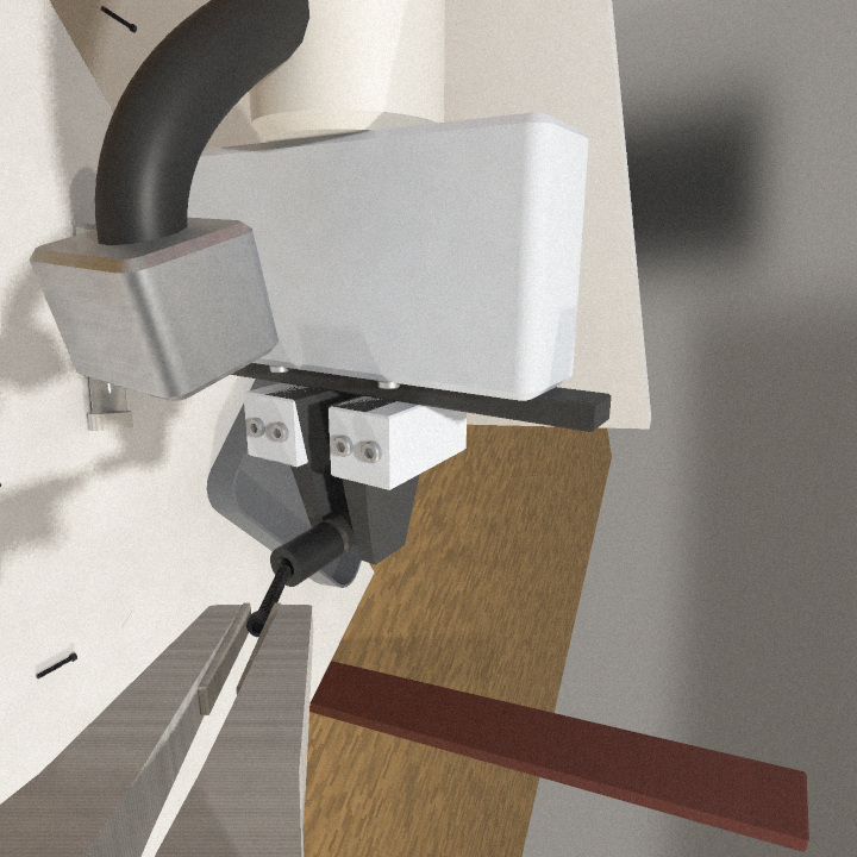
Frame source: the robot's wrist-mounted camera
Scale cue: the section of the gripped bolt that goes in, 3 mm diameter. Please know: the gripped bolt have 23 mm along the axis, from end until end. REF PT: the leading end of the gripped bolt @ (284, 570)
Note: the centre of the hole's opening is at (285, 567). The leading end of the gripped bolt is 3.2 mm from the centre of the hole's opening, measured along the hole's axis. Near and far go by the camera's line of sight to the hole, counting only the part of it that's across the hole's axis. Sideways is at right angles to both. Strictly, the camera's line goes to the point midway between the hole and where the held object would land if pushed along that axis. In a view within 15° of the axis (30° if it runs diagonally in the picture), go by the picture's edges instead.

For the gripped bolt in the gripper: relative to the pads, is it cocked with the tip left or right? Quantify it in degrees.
0 degrees
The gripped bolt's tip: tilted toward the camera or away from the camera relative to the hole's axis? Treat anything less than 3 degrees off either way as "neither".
away
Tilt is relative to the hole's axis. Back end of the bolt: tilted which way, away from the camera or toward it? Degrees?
Toward the camera, 28°
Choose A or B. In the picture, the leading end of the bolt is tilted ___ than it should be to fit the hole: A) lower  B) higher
B
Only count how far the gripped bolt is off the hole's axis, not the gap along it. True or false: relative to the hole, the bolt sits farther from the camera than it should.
False
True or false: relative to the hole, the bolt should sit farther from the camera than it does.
True
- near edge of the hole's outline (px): (290, 564)
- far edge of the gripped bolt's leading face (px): (280, 574)
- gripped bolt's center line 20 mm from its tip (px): (262, 619)
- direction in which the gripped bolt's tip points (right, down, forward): [0.00, -0.26, 0.97]
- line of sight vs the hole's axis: 54 degrees
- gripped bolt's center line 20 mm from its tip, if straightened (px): (213, 615)
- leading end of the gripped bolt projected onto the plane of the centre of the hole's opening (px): (294, 564)
